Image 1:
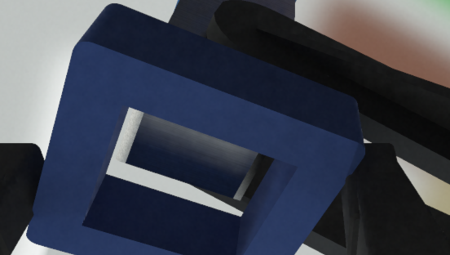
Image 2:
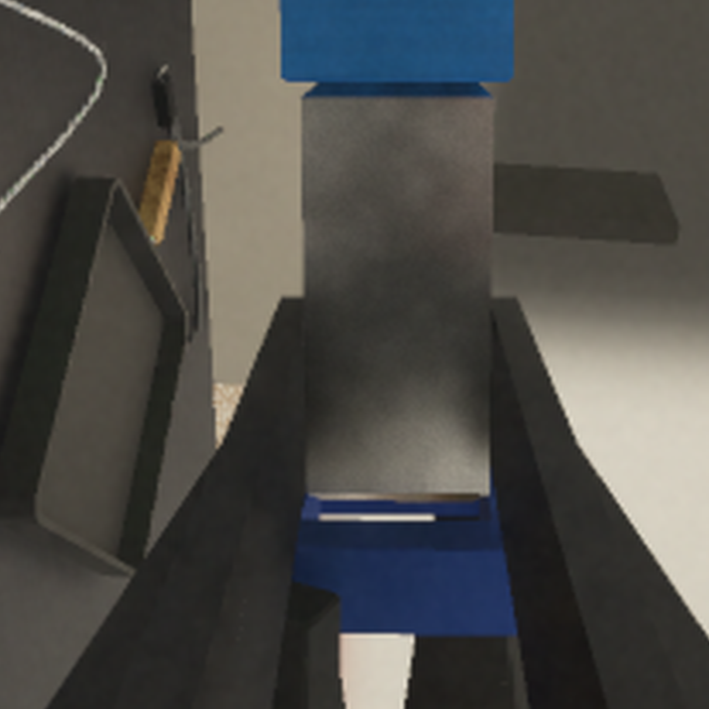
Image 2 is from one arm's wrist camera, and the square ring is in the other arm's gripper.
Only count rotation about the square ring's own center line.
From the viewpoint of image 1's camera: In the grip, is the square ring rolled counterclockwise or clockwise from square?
Clockwise
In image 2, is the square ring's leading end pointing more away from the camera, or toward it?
Toward
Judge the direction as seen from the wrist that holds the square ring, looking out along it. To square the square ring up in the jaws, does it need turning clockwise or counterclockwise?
Counterclockwise
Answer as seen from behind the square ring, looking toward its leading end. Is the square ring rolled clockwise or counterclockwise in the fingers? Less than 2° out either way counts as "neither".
Clockwise
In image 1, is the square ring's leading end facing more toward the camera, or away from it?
Away
